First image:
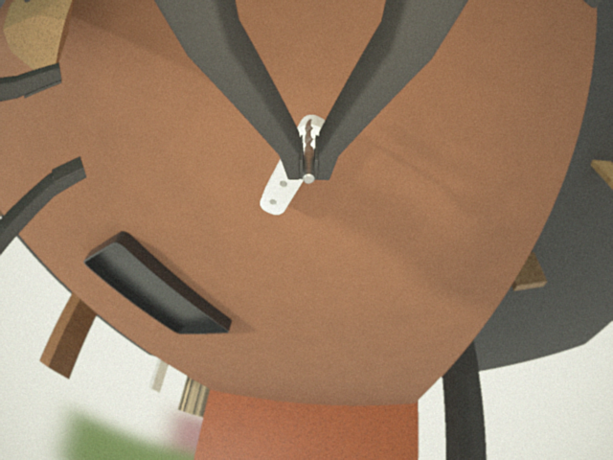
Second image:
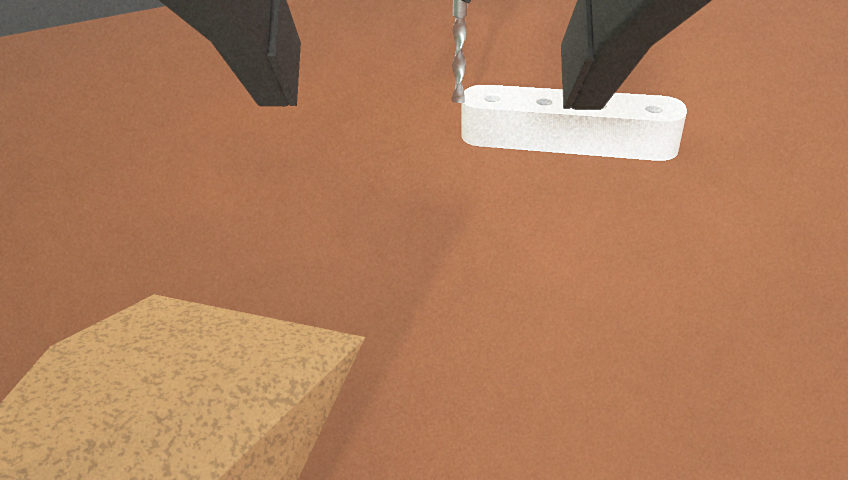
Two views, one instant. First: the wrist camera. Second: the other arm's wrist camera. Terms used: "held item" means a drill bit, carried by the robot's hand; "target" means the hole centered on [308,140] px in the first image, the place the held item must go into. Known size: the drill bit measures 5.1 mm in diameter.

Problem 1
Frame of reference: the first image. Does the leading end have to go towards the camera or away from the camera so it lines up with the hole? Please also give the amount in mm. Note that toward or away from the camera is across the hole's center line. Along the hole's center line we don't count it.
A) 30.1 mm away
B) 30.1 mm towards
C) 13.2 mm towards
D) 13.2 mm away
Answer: D
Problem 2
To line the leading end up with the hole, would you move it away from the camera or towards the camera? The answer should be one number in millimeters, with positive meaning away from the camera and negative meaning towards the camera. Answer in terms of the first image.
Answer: 13.2
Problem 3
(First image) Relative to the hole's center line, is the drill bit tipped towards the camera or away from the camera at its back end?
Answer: Away
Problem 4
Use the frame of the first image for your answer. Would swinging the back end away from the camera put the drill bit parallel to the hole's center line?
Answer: No
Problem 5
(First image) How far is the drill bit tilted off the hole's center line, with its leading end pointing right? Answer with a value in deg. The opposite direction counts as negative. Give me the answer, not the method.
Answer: -6
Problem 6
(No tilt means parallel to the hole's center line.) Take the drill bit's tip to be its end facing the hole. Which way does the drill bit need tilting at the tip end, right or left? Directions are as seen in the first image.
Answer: Right
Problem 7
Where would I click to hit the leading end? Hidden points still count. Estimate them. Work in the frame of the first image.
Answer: (309, 121)
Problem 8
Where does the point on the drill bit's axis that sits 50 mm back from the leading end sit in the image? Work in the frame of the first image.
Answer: (308, 169)
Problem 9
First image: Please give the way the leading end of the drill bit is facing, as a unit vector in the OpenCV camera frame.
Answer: [0.01, -0.75, 0.66]
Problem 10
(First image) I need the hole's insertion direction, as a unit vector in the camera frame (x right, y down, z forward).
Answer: [0.11, -0.70, 0.70]
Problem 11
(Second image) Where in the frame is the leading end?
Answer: (458, 101)
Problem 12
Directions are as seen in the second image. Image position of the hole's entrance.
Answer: (492, 97)
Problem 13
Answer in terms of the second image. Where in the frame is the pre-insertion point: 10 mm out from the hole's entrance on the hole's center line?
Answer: (492, 73)
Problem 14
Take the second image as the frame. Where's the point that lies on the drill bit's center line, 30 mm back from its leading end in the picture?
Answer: (459, 21)
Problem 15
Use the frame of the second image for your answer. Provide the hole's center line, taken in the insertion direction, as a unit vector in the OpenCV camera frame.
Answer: [0.04, 0.78, 0.62]
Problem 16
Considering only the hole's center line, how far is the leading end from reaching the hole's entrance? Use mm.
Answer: 0.3 mm
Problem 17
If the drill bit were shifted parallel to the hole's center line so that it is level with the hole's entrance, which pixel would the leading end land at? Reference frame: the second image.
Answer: (458, 102)
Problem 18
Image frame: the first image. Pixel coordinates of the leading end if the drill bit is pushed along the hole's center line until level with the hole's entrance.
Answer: (309, 121)
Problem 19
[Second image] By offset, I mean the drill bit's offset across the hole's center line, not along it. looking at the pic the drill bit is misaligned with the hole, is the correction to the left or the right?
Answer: to the right
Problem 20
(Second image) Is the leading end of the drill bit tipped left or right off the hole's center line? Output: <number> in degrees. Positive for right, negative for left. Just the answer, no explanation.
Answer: -2
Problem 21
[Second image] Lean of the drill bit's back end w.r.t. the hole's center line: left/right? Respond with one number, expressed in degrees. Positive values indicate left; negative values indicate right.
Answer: -2
